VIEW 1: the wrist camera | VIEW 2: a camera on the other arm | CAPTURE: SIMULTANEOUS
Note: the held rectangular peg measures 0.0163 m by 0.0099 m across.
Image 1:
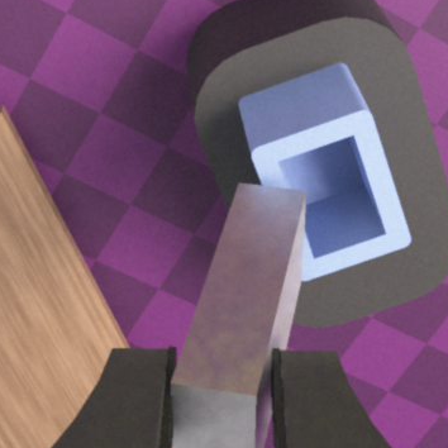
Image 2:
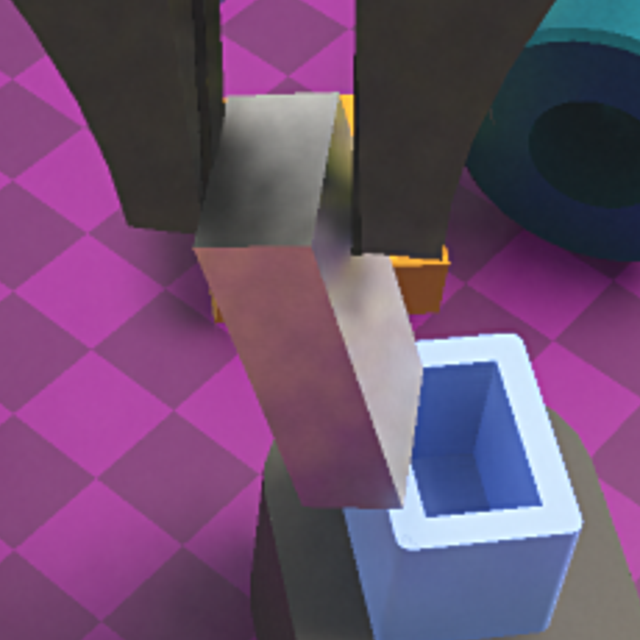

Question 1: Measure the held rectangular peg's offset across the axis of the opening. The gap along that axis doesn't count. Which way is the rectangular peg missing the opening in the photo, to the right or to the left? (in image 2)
It's missing it to the left.
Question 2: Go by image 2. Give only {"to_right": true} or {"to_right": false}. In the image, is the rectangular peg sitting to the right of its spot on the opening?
{"to_right": false}
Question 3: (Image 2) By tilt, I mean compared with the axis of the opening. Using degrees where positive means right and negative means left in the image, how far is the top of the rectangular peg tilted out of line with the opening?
-16°
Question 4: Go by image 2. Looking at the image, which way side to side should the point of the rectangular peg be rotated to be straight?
Left
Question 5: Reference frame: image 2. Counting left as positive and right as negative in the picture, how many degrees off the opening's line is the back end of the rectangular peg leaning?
16°
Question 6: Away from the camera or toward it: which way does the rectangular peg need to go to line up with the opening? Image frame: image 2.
away
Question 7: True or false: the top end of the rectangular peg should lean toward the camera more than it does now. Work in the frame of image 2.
False
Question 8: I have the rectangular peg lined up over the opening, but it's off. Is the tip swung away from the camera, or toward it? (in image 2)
Away from the camera.
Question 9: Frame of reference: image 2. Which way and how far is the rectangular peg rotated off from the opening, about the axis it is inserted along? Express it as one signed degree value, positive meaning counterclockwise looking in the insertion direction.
-20°
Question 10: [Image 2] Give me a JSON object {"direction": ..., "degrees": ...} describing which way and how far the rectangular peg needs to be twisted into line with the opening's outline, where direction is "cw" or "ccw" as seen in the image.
{"direction": "ccw", "degrees": 20}
